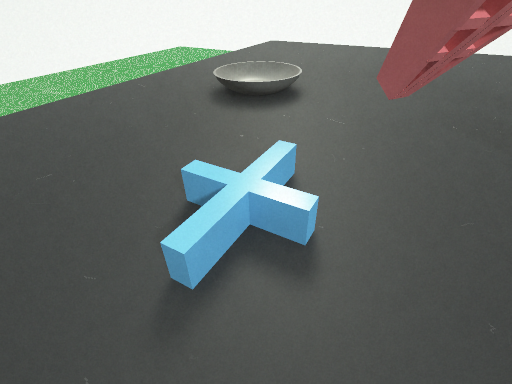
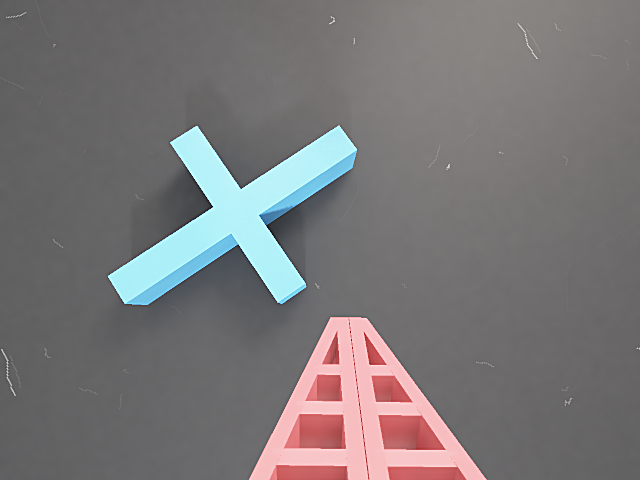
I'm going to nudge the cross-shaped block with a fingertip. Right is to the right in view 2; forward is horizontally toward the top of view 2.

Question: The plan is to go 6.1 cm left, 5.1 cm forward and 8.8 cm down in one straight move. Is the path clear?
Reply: No.
